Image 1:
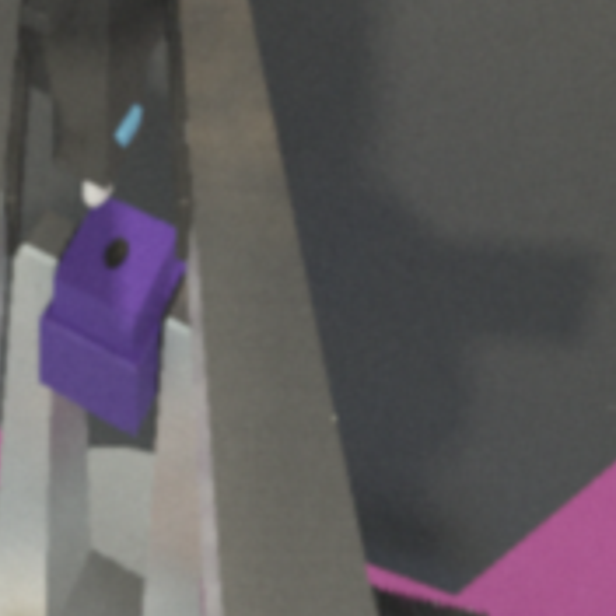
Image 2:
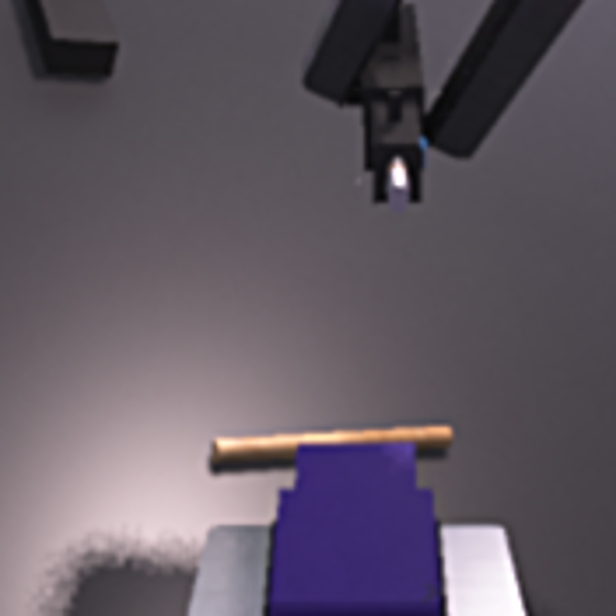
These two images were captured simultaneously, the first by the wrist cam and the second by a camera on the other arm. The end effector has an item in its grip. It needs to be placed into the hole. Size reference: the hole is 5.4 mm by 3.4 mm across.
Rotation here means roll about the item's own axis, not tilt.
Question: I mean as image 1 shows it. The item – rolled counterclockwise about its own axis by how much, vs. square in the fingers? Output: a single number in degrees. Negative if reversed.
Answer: -28

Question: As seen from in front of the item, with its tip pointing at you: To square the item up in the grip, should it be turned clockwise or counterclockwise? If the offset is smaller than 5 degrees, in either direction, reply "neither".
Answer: clockwise

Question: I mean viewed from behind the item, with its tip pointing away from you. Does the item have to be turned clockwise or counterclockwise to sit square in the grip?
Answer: counterclockwise
